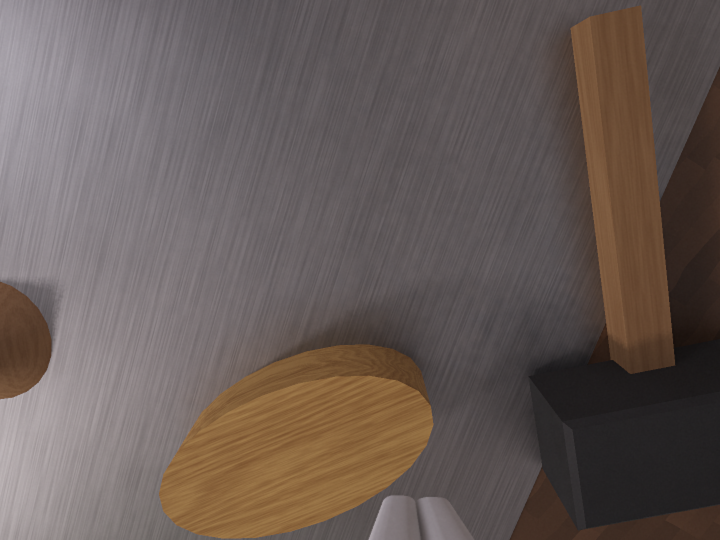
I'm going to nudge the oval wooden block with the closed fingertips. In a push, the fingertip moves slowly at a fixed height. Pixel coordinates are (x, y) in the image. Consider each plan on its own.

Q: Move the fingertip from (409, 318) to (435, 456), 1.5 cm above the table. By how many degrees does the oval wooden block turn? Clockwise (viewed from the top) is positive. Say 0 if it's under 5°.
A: 39

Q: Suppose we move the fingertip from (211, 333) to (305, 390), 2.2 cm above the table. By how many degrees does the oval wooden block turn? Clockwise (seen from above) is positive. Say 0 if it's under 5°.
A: 23

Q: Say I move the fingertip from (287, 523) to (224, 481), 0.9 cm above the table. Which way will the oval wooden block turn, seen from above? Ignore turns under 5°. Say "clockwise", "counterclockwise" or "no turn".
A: clockwise

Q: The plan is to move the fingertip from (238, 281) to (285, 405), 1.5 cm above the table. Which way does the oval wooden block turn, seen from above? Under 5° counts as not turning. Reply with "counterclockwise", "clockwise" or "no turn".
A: no turn
